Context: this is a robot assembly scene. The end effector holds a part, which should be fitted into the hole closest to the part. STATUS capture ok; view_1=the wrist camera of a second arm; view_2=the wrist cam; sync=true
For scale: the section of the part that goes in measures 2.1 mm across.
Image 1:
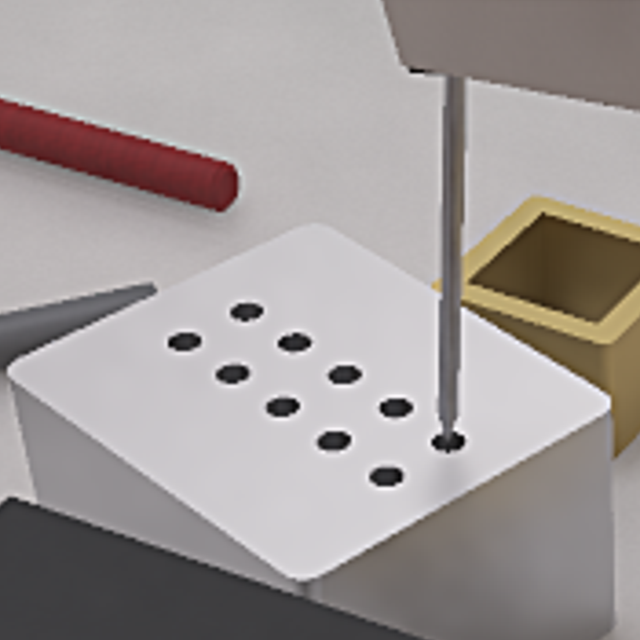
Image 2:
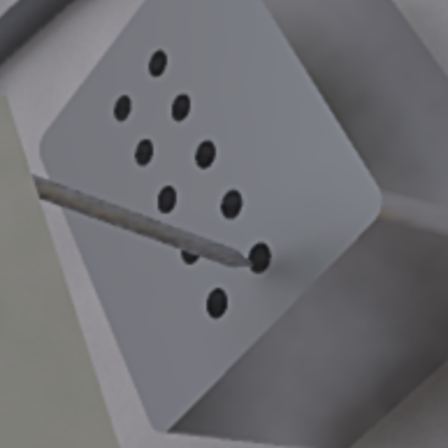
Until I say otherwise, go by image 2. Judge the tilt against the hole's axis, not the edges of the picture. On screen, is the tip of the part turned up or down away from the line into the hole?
down

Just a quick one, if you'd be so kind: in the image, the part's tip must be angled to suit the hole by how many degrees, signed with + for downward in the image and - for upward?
-6°

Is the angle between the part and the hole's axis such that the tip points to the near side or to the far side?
far side

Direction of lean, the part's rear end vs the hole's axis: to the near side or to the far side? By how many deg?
4° to the near side

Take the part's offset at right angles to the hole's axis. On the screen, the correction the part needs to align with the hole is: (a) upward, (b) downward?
(a) upward

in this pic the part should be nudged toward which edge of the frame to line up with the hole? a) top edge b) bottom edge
a
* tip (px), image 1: [447, 440]
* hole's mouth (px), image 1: [448, 442]
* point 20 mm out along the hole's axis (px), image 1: [435, 274]
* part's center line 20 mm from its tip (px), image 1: [451, 261]
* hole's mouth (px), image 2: [259, 258]
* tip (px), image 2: [252, 265]
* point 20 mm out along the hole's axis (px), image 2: [122, 230]
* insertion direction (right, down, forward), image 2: [0.84, 0.19, 0.50]
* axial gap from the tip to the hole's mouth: 1 mm
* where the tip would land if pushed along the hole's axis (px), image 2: [258, 266]
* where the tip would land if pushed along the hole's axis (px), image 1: [448, 447]
